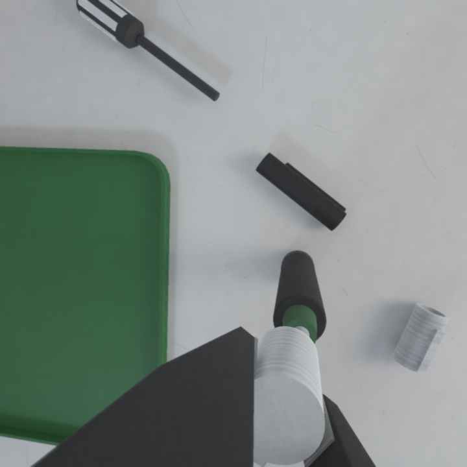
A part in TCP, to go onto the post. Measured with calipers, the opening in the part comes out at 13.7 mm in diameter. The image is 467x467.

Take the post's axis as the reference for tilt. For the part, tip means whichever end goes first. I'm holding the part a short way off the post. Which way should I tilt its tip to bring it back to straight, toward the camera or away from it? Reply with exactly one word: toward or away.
toward

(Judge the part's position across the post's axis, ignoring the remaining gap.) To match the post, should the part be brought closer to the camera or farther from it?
Farther

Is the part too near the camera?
Yes

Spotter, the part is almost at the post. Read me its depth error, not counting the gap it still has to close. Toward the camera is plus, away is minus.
+1 mm

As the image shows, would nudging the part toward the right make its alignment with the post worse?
No

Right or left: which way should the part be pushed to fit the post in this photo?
It should be pushed to the right.

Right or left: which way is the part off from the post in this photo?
It's off to the left.
